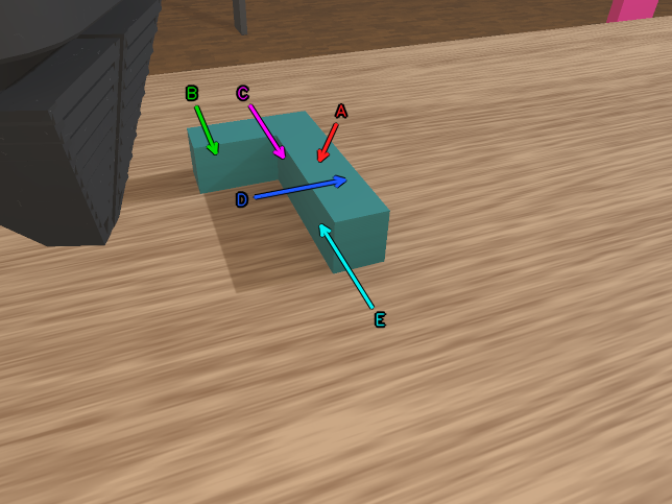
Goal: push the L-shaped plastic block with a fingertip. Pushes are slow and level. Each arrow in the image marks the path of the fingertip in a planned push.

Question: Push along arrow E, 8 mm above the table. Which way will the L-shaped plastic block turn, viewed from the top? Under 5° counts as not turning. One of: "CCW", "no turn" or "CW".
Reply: no turn
